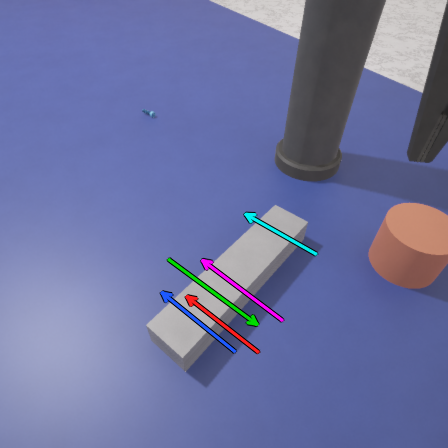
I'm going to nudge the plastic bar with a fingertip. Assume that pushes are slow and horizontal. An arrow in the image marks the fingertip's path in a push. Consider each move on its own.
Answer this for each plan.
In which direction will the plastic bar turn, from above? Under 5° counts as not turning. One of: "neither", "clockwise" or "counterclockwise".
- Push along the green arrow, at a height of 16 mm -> counterclockwise
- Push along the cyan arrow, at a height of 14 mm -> counterclockwise
